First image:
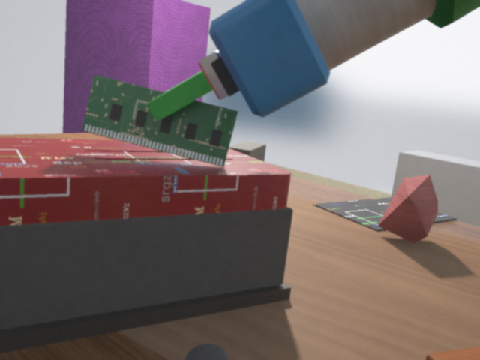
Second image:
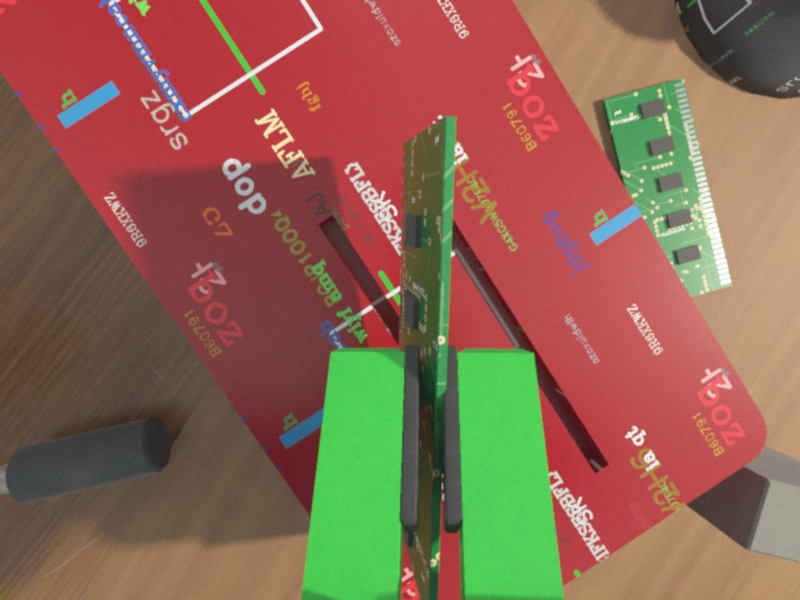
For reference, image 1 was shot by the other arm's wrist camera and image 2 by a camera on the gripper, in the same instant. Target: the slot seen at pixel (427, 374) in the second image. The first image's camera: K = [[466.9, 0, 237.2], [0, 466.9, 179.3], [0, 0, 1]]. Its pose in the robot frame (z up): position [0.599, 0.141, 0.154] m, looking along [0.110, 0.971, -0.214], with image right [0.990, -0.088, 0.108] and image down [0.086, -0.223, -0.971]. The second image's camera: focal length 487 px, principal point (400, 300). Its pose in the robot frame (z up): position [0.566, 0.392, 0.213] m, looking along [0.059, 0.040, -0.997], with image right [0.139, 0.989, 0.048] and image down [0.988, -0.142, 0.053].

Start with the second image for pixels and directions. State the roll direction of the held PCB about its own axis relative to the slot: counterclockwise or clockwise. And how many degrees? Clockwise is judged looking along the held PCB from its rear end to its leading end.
33° clockwise
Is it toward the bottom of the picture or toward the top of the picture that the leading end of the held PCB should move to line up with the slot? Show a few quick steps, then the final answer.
Leading end at (402, 341), slot at (427, 374)
Gap along the axis ≈ 5.6 mm
Pushed straight in, it lands at (401, 337)
Its miss has a component of 36.9 px toward the top of the picture
Scale that way ≈ 4.43 px/mm
Offset = 36.9 / 4.43 = 8.3 mm
So: down
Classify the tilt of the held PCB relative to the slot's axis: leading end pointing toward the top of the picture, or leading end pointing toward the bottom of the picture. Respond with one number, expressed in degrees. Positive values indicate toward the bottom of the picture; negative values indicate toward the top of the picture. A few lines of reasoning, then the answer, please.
Leading end at (402, 341)
30 mm back along its center line: (438, 394)
If it were straight, that would be at (413, 368)
The difference has a component of 26.5 px toward the bottom of the picture
At about 6.54 px/mm, that's 26.5 / 6.54 = 4.1 mm
Its rear end leans asin(4.1 / 30) = 8° that way, so its leading end points toward the top of the picture
So: -8
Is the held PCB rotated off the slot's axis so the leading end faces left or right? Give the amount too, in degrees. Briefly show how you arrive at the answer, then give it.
Leading end at (402, 341)
30 mm back along its center line: (438, 394)
If it were straight, that would be at (413, 368)
The difference has a component of 26.0 px right
At about 6.58 px/mm, that's 26.0 / 6.58 = 4.0 mm
Its rear end leans asin(4.0 / 30) = 8° that way, so its leading end points left
So: 8° left
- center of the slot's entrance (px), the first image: (169, 159)
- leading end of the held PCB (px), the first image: (153, 149)
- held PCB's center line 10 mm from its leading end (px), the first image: (157, 131)
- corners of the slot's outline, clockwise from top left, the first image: (93, 158), (231, 158), (234, 160), (95, 159)
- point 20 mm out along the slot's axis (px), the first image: (172, 123)
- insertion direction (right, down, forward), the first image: [-0.11, 0.97, 0.21]
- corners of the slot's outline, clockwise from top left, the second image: (317, 224), (332, 214), (530, 516), (516, 526)
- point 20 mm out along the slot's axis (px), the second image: (438, 396)
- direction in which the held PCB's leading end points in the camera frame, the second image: [-0.18, -0.19, 0.97]
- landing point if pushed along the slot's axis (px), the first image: (152, 159)
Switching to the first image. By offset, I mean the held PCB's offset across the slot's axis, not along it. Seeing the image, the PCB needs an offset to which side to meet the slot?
The right
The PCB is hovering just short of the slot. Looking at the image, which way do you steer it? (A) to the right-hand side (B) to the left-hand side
A
